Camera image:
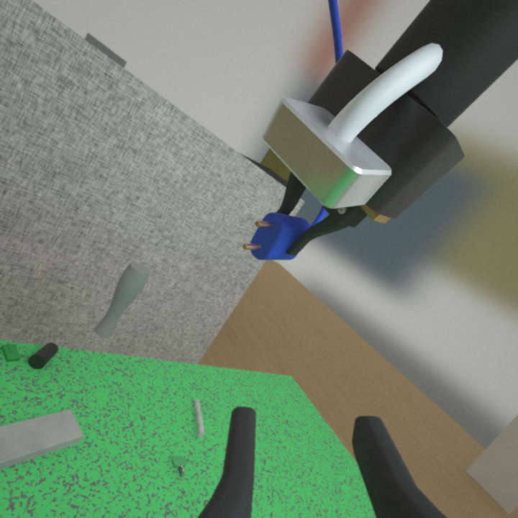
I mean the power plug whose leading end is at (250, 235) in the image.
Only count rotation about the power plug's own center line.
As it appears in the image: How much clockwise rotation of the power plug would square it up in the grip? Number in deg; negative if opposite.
12
